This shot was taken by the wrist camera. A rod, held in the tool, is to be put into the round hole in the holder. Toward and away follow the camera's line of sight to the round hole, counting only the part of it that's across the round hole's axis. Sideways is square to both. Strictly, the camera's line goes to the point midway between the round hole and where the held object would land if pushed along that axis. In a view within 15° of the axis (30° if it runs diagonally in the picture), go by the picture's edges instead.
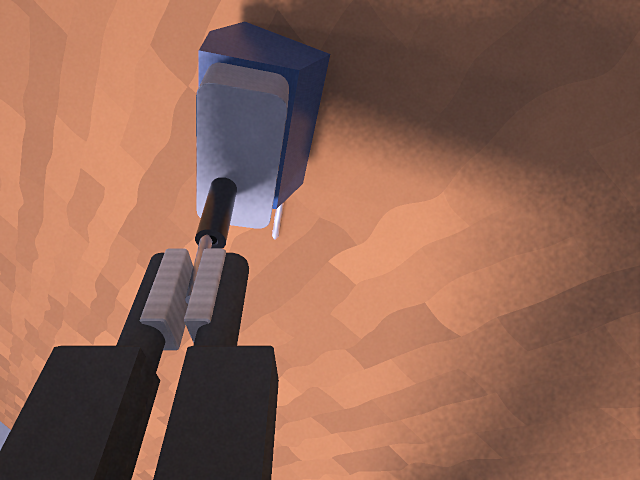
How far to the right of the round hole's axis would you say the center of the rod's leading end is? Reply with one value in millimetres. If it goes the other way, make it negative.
-1.5

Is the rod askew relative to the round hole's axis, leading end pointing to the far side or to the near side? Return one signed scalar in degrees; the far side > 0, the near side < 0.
4
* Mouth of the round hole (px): [210, 240]
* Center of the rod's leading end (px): [207, 236]
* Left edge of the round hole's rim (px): [204, 239]
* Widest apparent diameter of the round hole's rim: 13 px
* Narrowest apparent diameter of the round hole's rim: 9 px
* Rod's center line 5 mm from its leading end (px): [204, 246]
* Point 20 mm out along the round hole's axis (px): [199, 284]
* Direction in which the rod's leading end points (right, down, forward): [-0.07, -0.63, 0.77]
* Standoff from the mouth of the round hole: 2.0 mm
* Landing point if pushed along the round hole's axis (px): [208, 232]
